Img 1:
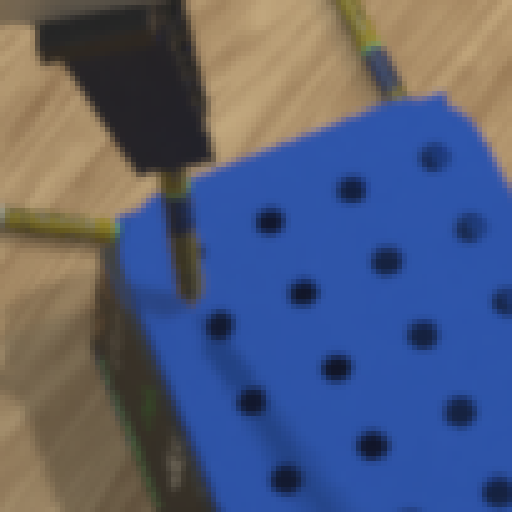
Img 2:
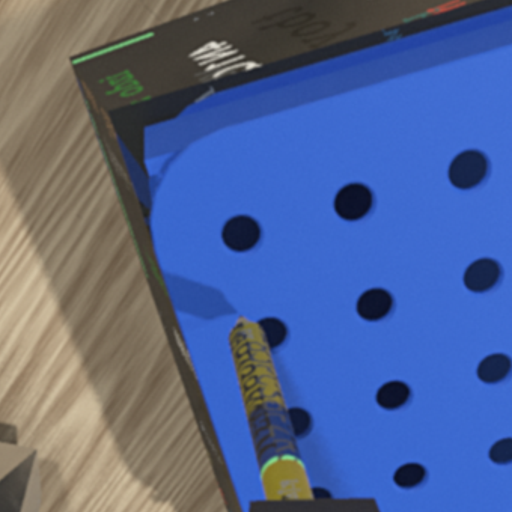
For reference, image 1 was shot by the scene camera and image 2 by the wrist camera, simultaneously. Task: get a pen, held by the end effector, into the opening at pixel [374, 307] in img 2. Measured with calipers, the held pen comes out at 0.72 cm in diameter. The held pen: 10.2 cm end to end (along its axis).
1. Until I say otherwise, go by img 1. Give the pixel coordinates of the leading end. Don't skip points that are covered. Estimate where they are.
[192, 307]
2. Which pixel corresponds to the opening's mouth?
[302, 292]
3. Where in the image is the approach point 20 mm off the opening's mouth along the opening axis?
[296, 254]
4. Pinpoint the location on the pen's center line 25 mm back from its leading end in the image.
[185, 257]
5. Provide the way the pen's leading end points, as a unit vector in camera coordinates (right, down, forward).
[0.16, 0.52, 0.84]
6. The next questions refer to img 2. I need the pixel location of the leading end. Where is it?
[240, 316]
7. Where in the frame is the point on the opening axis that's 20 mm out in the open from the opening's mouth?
[392, 354]
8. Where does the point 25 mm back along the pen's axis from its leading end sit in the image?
[256, 376]
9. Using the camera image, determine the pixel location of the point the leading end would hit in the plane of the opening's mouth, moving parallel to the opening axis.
[240, 313]
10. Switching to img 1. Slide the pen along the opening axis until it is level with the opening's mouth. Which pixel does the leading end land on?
[193, 310]
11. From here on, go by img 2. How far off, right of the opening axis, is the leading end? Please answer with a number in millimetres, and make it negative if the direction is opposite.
-27
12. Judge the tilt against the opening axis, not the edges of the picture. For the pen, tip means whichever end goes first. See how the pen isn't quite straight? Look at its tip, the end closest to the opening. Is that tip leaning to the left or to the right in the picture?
Left
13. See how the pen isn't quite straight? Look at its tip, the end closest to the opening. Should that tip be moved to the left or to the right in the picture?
Right
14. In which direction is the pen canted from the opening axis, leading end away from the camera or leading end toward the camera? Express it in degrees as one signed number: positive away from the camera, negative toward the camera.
0
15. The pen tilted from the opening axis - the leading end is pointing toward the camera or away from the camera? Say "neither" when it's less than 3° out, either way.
neither
